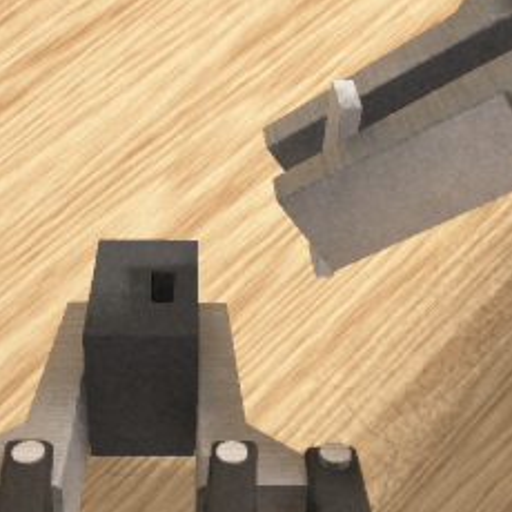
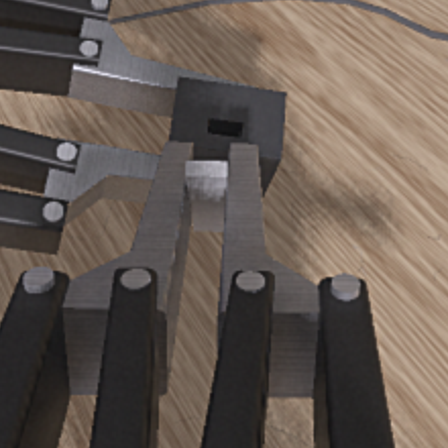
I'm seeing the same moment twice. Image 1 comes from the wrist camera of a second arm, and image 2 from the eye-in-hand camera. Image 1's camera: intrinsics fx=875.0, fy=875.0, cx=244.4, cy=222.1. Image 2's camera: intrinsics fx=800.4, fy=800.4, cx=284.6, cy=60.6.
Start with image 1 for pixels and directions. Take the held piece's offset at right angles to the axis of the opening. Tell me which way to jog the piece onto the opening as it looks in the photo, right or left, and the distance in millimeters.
Left, 27.7 millimeters
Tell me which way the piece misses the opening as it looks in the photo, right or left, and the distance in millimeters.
Right, 27.7 millimeters
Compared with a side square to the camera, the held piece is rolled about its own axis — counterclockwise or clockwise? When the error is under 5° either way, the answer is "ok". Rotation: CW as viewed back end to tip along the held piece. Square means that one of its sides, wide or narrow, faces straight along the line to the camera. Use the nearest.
Counterclockwise
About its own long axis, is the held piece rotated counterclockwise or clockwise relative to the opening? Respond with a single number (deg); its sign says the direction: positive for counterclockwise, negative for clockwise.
3
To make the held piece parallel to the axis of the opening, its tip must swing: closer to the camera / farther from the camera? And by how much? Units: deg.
Closer, 8°
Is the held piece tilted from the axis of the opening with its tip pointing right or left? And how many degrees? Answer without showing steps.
Left, 1°
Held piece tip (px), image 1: (320, 261)
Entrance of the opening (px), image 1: (162, 285)
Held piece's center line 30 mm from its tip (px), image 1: (343, 117)
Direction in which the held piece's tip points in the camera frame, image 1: [-0.06, 0.76, 0.65]
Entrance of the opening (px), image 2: (226, 127)
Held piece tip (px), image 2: (211, 224)
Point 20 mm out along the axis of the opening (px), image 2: (236, 92)
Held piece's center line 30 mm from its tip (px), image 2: (207, 176)
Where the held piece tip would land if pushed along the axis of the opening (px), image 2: (208, 233)
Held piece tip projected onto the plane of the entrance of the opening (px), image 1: (317, 291)
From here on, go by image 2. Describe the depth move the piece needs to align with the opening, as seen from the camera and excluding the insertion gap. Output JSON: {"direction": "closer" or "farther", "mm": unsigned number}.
{"direction": "farther", "mm": 27.4}
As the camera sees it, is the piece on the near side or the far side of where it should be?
the near side
